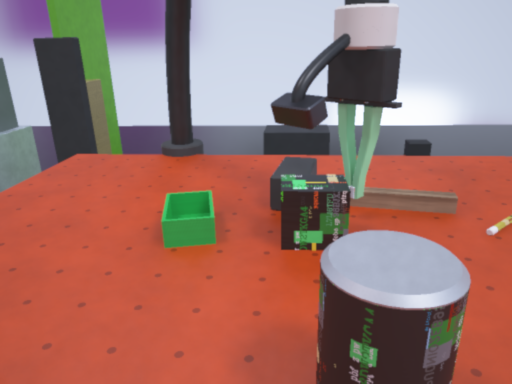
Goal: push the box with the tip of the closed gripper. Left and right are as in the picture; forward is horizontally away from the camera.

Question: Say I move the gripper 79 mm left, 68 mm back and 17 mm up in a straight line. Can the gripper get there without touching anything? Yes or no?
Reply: No
